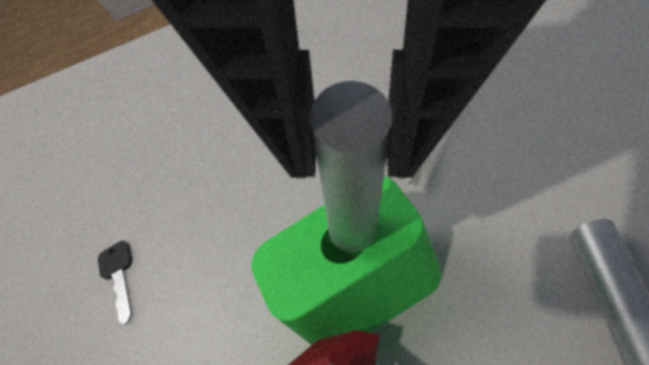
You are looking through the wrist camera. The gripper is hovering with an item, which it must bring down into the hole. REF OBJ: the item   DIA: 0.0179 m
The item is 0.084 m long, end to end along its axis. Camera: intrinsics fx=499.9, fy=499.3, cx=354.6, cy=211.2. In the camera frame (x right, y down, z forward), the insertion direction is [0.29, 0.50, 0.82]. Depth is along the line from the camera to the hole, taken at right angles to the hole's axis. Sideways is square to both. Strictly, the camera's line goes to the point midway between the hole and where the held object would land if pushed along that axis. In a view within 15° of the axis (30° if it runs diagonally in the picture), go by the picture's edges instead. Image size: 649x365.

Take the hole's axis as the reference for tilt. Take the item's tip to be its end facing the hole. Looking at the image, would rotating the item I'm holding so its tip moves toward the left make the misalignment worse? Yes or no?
Yes

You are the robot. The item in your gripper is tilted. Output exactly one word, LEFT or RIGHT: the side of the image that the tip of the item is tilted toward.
LEFT

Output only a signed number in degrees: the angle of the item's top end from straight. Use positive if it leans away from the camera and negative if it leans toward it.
-19

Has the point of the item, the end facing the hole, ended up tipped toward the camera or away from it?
Away from it

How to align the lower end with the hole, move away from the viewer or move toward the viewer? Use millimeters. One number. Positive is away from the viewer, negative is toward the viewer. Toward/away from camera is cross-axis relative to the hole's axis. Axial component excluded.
-0.2

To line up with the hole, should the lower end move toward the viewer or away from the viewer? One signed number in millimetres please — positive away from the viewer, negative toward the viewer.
-0.2
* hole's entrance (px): [343, 241]
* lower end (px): [352, 229]
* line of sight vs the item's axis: 17°
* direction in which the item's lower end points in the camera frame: [0.00, 0.33, 0.95]
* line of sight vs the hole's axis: 33°
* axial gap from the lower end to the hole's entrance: 3.3 mm
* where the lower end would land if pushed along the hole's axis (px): [355, 233]
